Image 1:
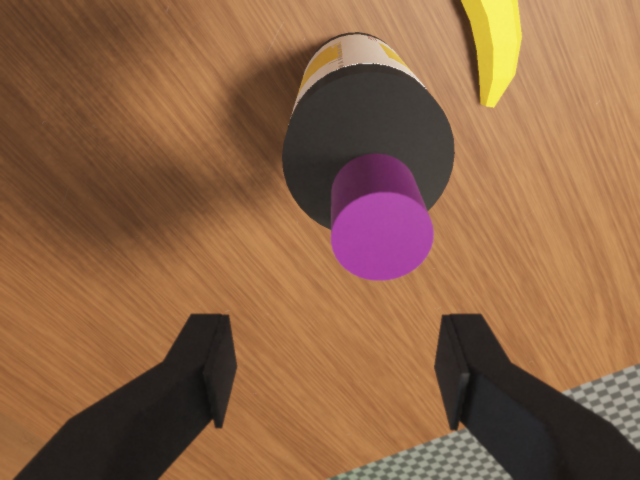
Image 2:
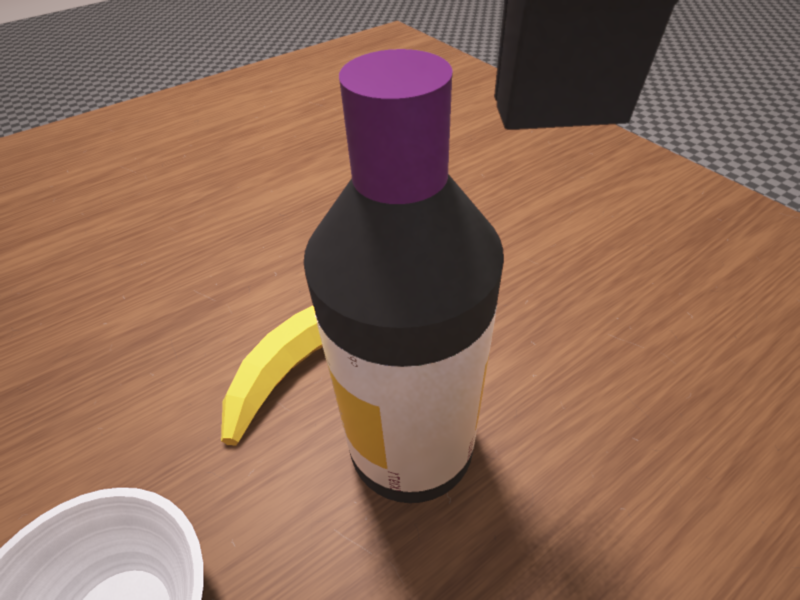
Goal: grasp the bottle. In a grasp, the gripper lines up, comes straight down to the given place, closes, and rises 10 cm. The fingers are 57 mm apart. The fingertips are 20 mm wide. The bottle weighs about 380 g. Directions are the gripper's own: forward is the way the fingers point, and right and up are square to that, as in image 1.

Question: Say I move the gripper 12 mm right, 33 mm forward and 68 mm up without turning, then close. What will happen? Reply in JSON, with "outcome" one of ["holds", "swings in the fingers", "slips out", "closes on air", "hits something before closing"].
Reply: {"outcome": "closes on air"}

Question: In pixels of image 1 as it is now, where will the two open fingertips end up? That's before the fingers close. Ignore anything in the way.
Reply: [272, 64] and [488, 60]

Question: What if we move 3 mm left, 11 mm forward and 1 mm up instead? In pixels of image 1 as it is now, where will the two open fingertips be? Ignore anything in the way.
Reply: [230, 312] and [419, 312]

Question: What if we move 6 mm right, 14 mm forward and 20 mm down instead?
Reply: [267, 357] and [440, 358]

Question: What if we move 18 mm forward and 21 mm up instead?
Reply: [237, 244] and [432, 243]

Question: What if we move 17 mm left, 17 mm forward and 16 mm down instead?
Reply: [199, 341] and [370, 342]
